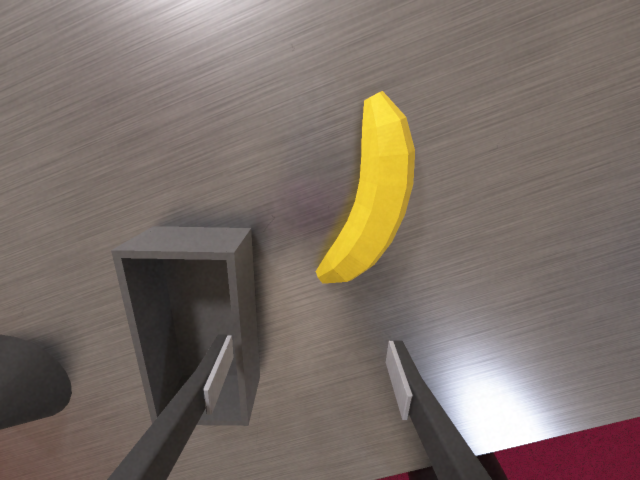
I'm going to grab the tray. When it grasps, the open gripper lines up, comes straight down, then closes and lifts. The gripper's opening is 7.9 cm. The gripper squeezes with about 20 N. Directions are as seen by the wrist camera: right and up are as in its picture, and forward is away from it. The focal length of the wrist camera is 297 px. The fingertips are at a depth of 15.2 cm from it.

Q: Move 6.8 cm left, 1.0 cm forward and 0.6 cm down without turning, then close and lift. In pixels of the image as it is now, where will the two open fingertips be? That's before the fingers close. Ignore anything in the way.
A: [113, 351] and [259, 355]

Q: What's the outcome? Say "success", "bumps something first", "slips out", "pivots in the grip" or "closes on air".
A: closes on air

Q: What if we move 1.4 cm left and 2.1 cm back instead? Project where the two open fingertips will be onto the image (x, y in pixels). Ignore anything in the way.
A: [187, 363] and [366, 369]

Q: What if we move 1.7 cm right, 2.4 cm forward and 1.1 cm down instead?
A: [274, 349] and [406, 353]

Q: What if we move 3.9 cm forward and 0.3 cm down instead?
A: [250, 329] and [373, 333]

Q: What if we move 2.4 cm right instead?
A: [279, 346] and [432, 351]

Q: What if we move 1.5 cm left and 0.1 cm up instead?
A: [204, 344] and [358, 349]

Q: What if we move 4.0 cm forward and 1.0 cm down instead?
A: [251, 339] and [373, 343]

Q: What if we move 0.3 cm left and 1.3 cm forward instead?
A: [234, 337] and [376, 342]

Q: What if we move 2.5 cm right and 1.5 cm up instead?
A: [281, 316] and [434, 321]
